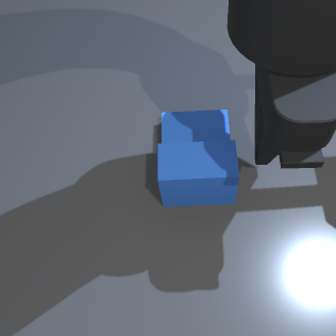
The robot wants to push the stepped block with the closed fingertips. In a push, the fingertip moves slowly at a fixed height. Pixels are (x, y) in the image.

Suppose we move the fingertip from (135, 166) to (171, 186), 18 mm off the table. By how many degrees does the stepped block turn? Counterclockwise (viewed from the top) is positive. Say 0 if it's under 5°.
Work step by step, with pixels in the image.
In the image, it goes mostly right.
The center of mass is at (197, 160).
The push's line passes below the center of mass.
Pushing right, below the center of mass, turns it counterclockwise.
Answer: 16
